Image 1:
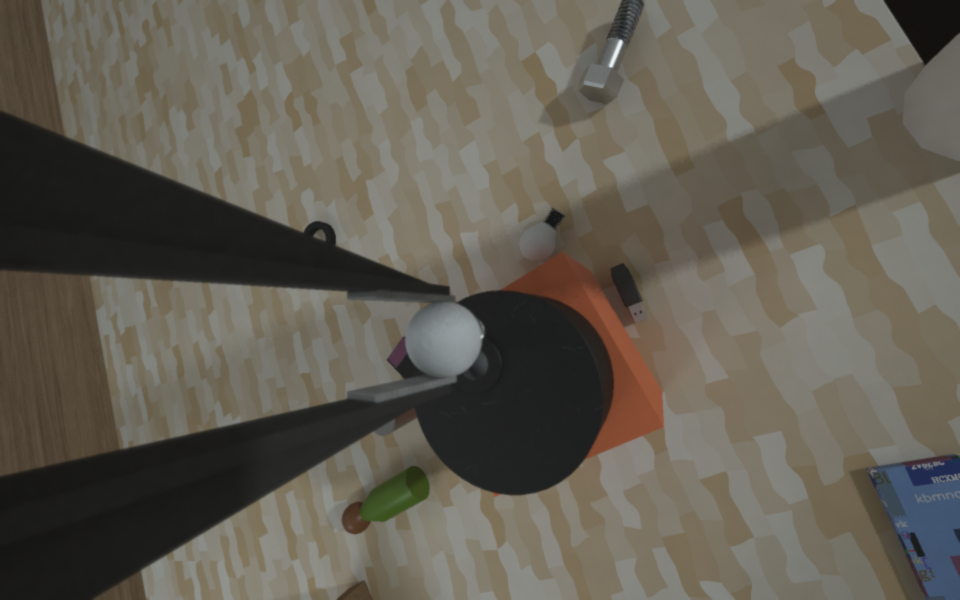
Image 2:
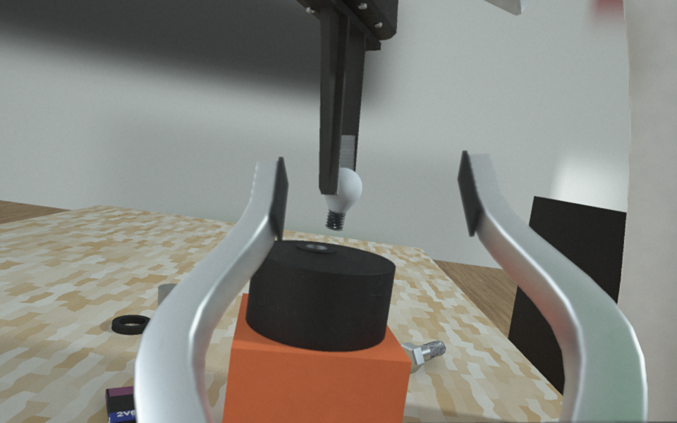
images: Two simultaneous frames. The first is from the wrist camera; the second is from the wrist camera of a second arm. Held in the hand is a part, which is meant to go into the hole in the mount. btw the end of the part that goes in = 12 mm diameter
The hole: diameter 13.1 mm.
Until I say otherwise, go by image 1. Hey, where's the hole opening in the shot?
[473, 364]
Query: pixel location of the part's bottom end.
[471, 331]
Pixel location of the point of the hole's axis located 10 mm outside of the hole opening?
[463, 366]
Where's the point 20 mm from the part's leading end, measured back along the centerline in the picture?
[451, 337]
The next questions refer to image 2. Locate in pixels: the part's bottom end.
[333, 228]
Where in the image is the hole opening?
[316, 247]
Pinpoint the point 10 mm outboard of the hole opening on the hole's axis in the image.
[319, 231]
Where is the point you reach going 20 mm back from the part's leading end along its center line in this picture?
[340, 198]
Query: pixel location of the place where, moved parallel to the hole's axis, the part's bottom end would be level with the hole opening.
[331, 245]
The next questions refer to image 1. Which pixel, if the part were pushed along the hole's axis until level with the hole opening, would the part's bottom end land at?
[482, 330]
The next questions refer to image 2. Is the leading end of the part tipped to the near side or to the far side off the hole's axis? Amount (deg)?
4.8° to the far side
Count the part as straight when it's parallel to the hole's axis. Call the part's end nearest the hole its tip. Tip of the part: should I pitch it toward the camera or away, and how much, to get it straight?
Toward, 4.8°
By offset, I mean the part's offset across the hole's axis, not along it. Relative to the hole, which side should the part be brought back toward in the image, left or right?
Left
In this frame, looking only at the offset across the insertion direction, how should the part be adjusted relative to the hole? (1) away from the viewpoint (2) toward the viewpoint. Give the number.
2
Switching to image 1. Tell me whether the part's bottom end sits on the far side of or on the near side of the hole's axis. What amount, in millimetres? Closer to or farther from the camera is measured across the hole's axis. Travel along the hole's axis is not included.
6.7 mm to the near side
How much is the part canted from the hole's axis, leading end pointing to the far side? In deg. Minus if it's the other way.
4.5
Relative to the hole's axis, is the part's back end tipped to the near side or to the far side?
near side
